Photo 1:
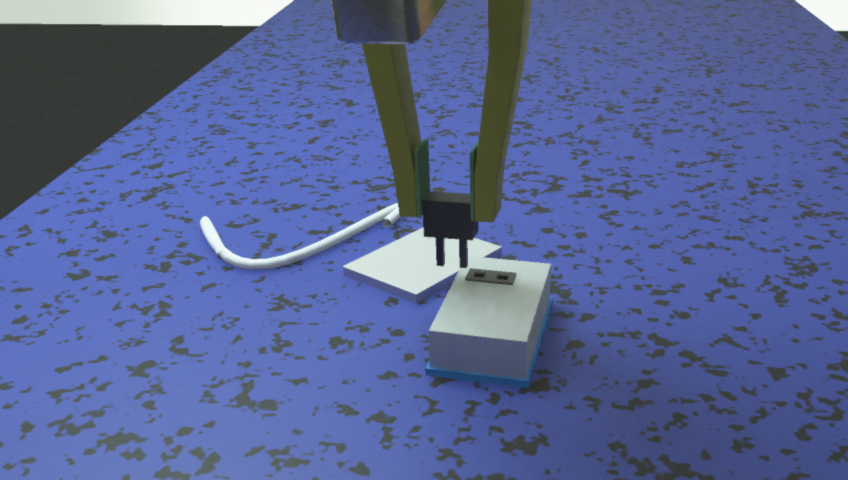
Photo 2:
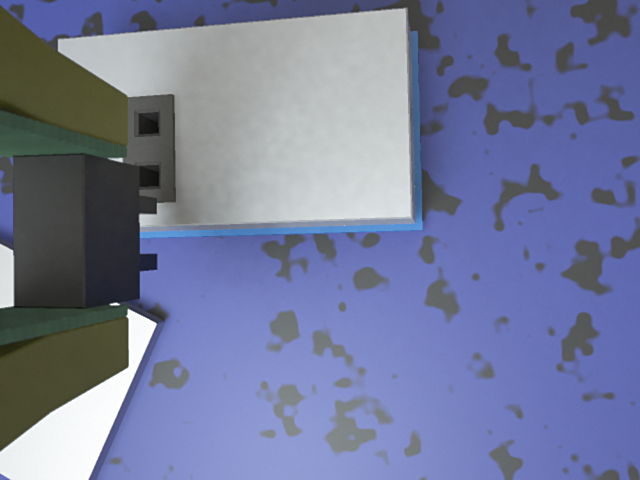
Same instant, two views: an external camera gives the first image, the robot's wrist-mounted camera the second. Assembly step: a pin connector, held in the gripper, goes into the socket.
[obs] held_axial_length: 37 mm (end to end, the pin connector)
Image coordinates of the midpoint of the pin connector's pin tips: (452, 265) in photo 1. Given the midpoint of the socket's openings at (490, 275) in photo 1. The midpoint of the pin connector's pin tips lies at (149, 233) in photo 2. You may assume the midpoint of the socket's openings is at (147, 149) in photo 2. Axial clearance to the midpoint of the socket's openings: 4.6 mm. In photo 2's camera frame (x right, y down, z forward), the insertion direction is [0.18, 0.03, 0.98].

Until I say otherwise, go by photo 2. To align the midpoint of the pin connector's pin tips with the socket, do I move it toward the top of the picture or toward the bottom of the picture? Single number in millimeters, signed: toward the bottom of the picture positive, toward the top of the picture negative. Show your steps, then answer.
Tip at (149, 233), socket at (147, 149)
Gap along the axis ≈ 4.6 mm
Pushed straight in, it lands at (158, 234)
Its miss has a component of 80.7 px toward the bottom of the picture
Scale that way ≈ 4.45 px/mm
Offset = 80.7 / 4.45 = 18.1 mm
Answer: -18.1
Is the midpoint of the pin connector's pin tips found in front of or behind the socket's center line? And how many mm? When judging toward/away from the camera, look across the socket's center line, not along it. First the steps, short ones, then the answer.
Photo 2: tip at (149, 233), socket at (147, 149)
Photo 1: tip at (452, 265), socket at (490, 275)
Let g be the gap along the axis, d the offset away from photo 2's camera, and s the offset downward in photo 2
s ≈ 18.2 mm
In photo 2 it looks -6.6 mm out along the axis: 0.45 g + 0.89 d - 0.12 s = -6.6
In photo 1 it looks 4.7 mm out along the axis: 0.9 g + 0.4 d + 0.19 s = 4.7
Solving: g = 4.6 mm, d = -7.3 mm
Answer: 7.3 mm in front
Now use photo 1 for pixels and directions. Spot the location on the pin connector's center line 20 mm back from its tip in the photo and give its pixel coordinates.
(451, 229)
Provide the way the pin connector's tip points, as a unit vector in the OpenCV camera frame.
[0.04, 0.92, 0.39]
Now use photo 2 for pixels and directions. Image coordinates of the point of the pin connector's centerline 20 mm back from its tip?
(101, 232)
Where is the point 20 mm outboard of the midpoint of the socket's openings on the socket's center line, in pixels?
(103, 131)
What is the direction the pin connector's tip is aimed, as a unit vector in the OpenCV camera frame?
[0.20, 0.00, 0.98]
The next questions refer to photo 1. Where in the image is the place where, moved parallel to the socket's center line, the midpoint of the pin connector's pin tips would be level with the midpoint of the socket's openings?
(452, 273)
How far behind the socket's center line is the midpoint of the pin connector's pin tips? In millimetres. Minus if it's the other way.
1.6
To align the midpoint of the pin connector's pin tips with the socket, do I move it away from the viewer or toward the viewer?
toward
